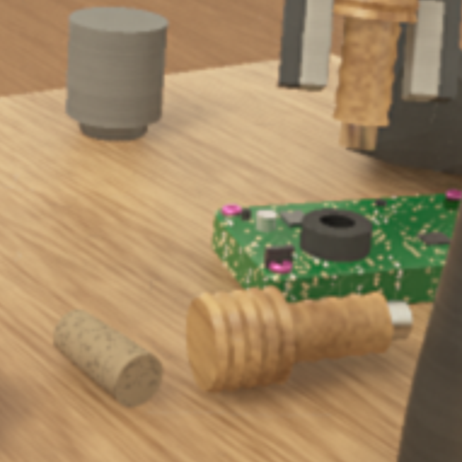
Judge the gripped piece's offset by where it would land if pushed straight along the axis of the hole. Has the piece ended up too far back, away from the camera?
No
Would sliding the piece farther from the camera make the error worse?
No
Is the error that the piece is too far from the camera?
No
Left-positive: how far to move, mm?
3 mm
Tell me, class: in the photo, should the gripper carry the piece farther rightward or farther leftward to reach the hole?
It should carry it farther leftward.
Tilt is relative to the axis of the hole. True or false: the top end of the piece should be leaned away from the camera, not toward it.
False
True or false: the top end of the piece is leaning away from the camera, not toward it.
True
